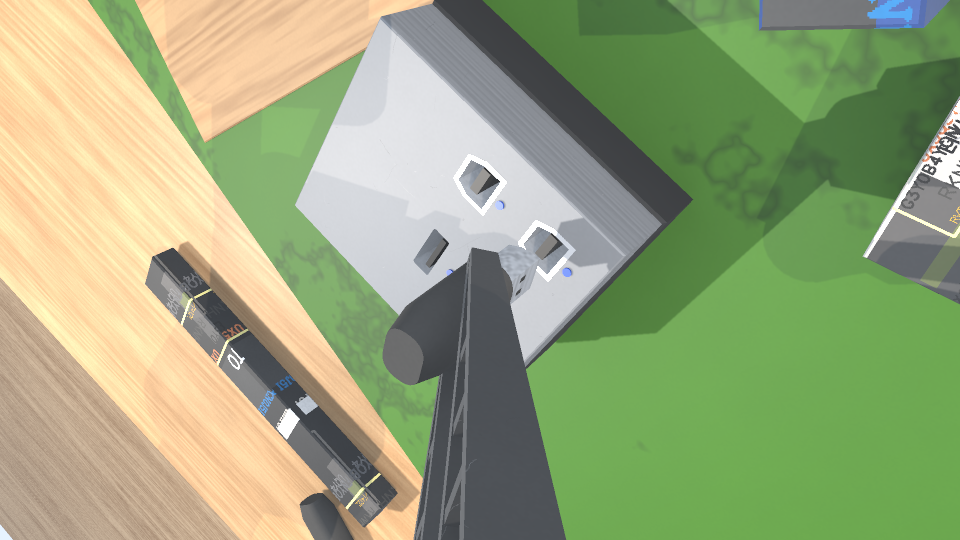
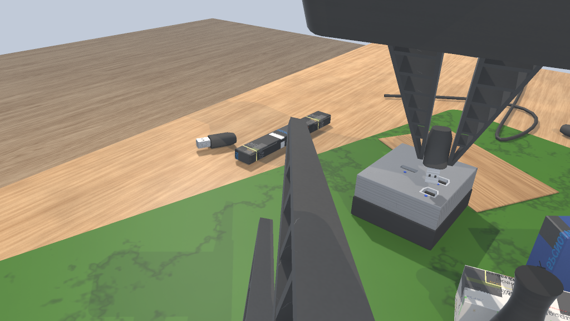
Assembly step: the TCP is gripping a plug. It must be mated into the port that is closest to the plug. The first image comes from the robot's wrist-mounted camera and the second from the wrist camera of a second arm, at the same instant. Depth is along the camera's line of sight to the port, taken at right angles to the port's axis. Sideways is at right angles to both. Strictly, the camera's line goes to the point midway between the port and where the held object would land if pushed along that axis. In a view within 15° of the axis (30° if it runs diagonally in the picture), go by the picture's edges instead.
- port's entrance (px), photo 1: (544, 248)
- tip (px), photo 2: (431, 181)
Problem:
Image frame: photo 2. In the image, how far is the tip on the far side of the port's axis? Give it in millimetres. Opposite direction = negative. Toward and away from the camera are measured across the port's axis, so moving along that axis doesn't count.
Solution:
1
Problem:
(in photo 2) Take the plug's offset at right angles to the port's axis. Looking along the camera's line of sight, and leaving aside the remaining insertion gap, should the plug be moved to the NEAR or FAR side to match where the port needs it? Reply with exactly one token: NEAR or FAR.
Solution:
NEAR
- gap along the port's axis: 8 mm
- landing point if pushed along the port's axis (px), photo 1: (540, 249)
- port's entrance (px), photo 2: (430, 191)
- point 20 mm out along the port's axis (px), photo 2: (436, 165)
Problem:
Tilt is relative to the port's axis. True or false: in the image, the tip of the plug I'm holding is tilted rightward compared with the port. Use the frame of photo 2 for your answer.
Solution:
True
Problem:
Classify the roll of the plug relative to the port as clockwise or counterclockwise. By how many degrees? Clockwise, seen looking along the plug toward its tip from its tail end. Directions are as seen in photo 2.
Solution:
counterclockwise, 16°
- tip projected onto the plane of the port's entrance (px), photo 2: (429, 191)
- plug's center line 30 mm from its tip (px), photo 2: (439, 139)
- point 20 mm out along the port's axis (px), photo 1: (490, 288)
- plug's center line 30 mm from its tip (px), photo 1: (429, 335)
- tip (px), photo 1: (520, 263)
